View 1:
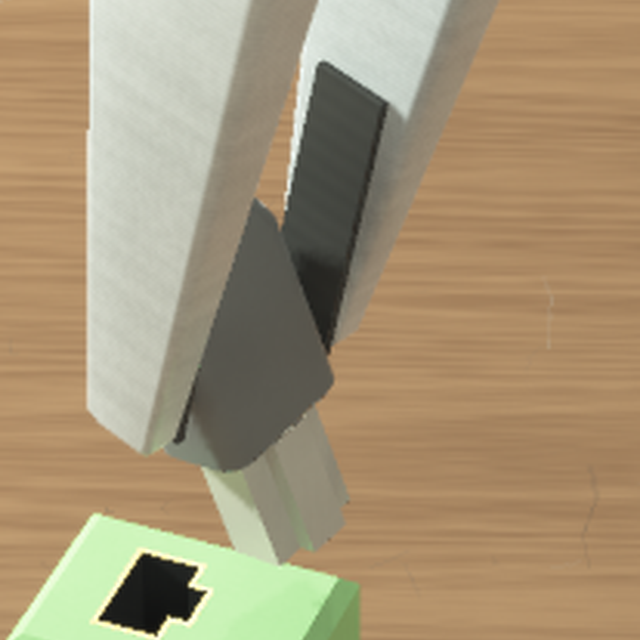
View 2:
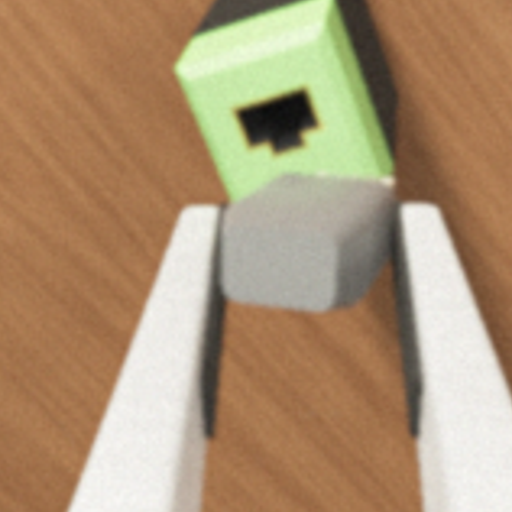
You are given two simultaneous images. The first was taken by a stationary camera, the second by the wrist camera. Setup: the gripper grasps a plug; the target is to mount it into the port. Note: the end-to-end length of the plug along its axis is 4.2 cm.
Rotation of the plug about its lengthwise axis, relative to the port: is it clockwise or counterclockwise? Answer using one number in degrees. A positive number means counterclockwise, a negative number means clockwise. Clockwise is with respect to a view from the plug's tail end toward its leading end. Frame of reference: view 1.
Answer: -20

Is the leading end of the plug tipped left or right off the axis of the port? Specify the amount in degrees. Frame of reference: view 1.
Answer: Right, 17°

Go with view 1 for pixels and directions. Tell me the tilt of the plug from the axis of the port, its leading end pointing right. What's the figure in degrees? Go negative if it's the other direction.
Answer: 17

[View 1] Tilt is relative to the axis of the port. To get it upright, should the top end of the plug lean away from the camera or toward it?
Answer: toward

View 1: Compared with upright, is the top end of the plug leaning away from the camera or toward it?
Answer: away

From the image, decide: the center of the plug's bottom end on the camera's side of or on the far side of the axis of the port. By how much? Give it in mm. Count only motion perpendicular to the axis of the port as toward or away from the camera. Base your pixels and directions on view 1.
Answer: Far side, 2.6 mm

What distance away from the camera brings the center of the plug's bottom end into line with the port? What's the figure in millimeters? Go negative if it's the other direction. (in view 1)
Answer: -2.6
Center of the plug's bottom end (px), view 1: [293, 527]
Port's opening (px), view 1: [149, 593]
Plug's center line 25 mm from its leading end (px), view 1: [221, 340]
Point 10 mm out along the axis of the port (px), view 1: [146, 522]
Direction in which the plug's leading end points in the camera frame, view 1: [0.32, 0.76, 0.56]
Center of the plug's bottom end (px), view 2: [354, 196]
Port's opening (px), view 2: [277, 118]
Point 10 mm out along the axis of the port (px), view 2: [269, 144]
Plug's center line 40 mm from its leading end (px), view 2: [283, 264]
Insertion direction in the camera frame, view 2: [0.09, -0.43, 0.90]
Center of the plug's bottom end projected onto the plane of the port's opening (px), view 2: [357, 177]
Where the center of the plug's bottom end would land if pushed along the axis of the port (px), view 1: [293, 575]
